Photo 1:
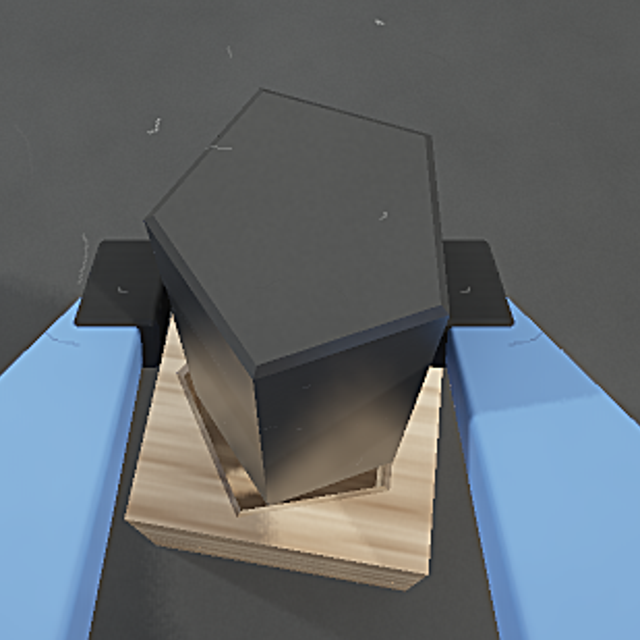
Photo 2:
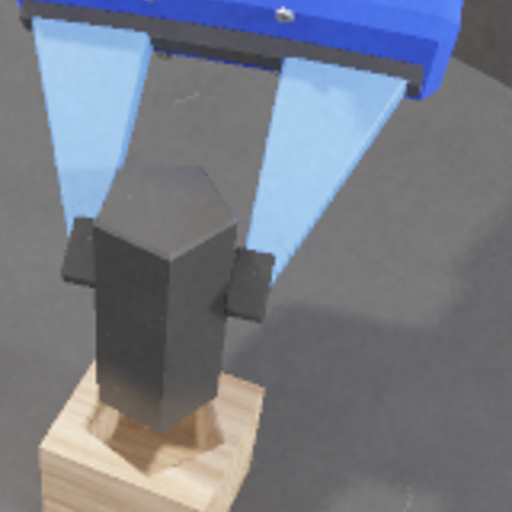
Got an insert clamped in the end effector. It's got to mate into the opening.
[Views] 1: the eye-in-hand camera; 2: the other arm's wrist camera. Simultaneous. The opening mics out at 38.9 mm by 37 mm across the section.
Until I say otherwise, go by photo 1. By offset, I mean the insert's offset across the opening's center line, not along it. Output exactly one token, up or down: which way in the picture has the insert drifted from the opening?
down
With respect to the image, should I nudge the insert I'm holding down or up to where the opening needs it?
up
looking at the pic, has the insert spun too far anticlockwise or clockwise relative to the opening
anticlockwise
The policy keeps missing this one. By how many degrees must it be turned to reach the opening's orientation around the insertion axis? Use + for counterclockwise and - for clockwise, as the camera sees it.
-9°
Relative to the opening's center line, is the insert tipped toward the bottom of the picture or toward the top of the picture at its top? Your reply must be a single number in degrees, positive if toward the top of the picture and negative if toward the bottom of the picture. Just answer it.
2
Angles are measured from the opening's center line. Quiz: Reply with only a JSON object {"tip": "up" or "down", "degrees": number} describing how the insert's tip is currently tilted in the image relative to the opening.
{"tip": "down", "degrees": 2}
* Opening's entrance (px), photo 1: [297, 393]
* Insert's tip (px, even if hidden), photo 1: [302, 395]
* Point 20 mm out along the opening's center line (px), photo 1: [296, 362]
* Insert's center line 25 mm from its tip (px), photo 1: [304, 346]
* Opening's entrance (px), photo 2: [155, 416]
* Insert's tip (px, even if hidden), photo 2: [156, 385]
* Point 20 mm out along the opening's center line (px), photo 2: [158, 371]
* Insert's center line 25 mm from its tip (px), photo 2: [159, 326]
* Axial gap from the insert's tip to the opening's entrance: 10.6 mm
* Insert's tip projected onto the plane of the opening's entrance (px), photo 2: [154, 408]
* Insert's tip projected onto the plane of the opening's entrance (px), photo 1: [302, 409]
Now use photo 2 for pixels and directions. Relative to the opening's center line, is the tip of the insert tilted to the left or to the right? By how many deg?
Right, 1 degree
